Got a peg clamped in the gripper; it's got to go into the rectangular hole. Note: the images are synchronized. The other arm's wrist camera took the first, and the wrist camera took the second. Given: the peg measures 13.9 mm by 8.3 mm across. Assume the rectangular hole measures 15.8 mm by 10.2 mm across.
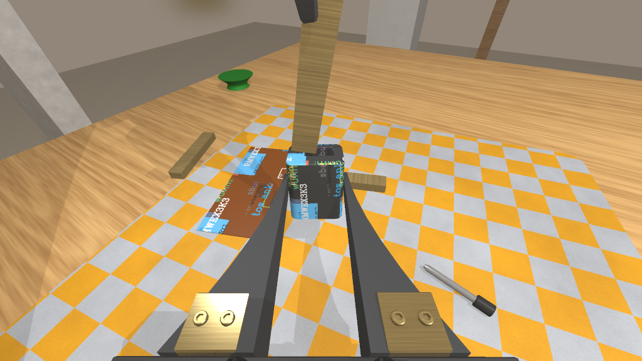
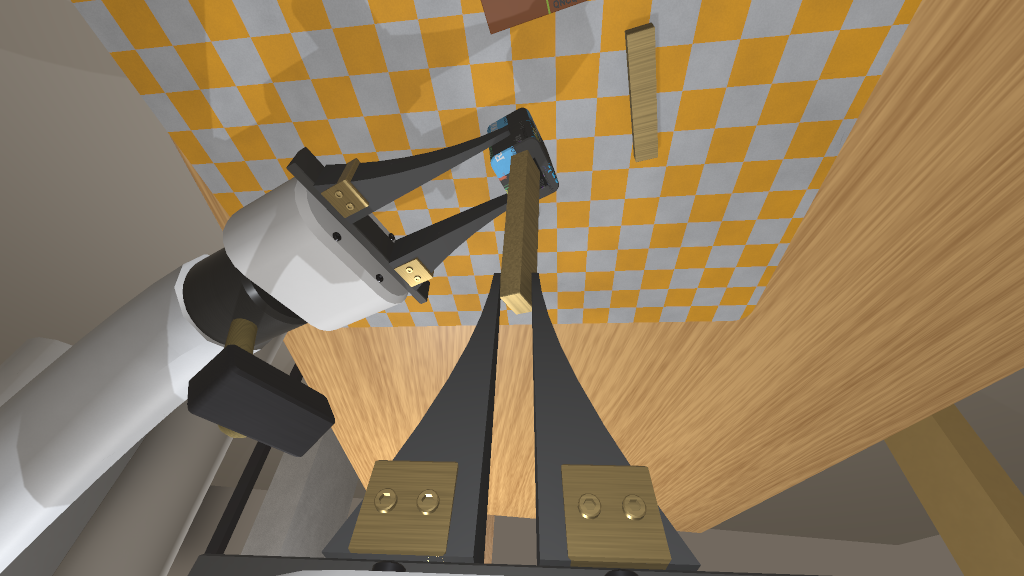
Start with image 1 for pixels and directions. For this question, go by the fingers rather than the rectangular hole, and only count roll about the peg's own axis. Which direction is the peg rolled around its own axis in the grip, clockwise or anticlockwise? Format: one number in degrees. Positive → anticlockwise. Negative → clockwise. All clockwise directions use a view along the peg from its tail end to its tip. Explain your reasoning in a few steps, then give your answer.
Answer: Across its tip, its midline runs from (291, 146) to (316, 149)
Square in the fingers, that would run from (293, 143) to (314, 152)
So it's rolled about 25° anticlockwise
Answer: 25
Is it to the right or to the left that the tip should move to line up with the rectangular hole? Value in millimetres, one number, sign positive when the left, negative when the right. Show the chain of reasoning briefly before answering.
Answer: Tip at (303, 147), rectangular hole at (319, 151)
Gap along the axis ≈ 2.1 mm
Pushed straight in, it lands at (304, 151)
Its miss has a component of 15.1 px to the left
Scale that way ≈ 1.75 px/mm
Offset = 15.1 / 1.75 = 8.6 mm
Answer: -8.6
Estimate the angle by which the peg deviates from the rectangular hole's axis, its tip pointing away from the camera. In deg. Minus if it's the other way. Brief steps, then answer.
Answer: If it were straight, the peg would be seen about 64° from end-on
It's seen about 50° from end-on
Its tail end leans 64 - 50 = 14° nearer to the camera, so its tip points further from the camera
Answer: 14
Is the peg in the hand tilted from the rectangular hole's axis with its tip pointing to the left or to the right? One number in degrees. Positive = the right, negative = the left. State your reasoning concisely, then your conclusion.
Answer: Tip at (303, 147)
50 mm back along its center line: (315, 57)
If it were straight, that would be at (298, 48)
The difference has a component of 17.0 px to the right
At about 2.27 px/mm, that's 17.0 / 2.27 = 7.5 mm
Its tail end leans asin(7.5 / 50) = 9° that way, so its tip points to the left
Answer: -9
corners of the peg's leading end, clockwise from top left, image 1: (292, 141), (316, 144), (315, 154), (291, 151)
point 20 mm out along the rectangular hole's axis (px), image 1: (318, 117)
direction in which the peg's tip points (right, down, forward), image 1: [-0.13, 0.67, 0.73]
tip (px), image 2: (525, 163)
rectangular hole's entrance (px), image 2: (532, 176)
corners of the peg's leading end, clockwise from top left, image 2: (511, 155), (527, 149), (539, 171), (524, 177)
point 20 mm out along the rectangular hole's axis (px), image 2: (537, 198)
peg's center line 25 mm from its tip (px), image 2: (523, 203)
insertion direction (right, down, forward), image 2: [-0.07, -0.68, 0.73]
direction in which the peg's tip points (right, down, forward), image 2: [0.07, -0.84, 0.53]
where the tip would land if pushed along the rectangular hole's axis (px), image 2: (525, 161)
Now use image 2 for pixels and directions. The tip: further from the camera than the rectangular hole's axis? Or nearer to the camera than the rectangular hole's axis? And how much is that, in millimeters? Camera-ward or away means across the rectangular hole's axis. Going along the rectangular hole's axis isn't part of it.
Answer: nearer, 8.5 mm
